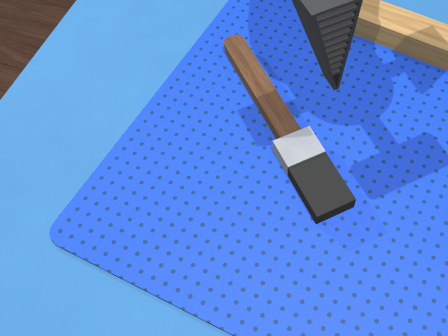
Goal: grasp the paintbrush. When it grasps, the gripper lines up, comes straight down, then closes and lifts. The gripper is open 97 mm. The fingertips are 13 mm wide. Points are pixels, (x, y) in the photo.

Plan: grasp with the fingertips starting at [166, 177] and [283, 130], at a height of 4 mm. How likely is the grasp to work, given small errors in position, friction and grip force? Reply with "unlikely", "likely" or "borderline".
unlikely
